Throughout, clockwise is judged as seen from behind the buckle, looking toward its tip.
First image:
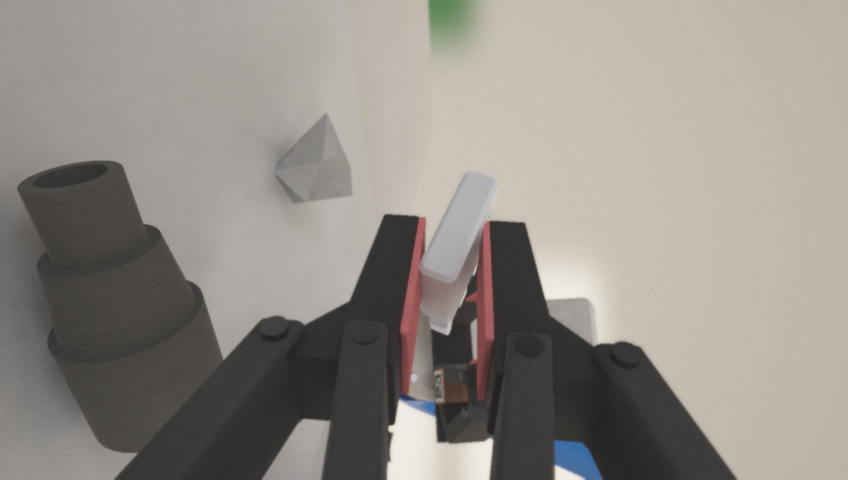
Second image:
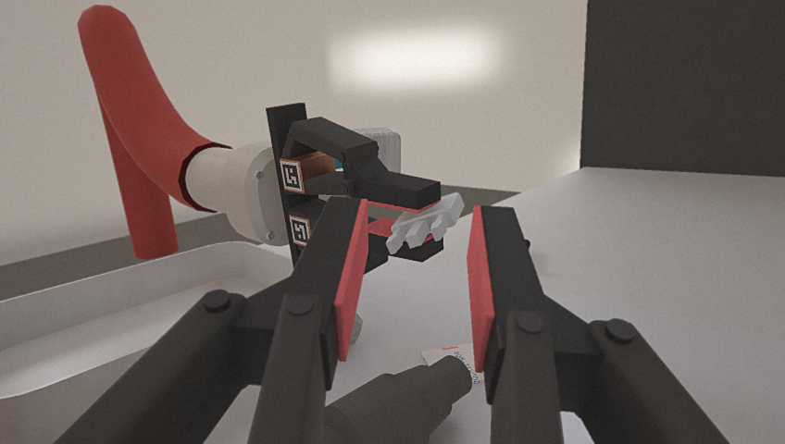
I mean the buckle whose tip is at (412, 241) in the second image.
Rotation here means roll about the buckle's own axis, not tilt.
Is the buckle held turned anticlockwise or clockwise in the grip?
clockwise
